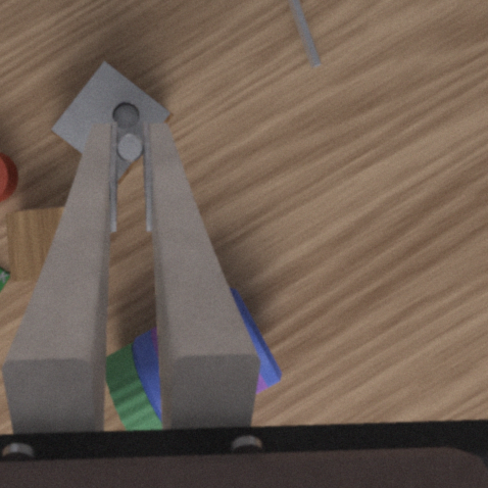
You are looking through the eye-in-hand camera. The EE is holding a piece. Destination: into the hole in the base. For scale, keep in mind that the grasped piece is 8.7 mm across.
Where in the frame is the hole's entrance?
(125, 115)
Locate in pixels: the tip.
(131, 144)
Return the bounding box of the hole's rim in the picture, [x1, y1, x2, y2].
[113, 102, 138, 127]
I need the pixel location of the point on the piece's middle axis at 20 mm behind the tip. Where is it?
(130, 145)
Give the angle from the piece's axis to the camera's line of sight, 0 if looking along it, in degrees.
2
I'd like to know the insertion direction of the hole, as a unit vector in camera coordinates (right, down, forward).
[-0.04, -0.01, 1.00]
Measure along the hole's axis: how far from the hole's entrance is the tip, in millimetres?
Unclear when looking along the axis: about 0 to 18 mm. A look from the side would help.
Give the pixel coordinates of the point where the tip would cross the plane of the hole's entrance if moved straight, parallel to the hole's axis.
(131, 144)
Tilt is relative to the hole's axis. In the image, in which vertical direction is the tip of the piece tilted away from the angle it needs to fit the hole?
Up
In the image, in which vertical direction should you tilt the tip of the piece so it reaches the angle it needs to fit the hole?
Down
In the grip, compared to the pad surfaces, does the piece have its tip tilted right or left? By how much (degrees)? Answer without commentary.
1° right
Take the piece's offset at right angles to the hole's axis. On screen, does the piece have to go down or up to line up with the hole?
Up
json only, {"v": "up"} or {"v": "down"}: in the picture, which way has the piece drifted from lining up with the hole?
{"v": "down"}
